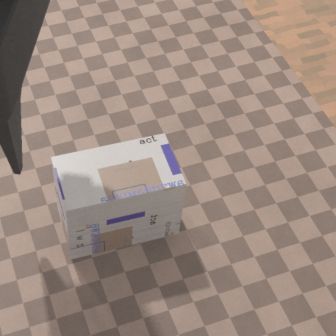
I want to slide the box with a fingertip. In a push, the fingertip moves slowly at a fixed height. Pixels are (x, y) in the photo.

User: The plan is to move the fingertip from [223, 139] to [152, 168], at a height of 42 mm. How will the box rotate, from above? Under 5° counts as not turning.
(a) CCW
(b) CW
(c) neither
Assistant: c
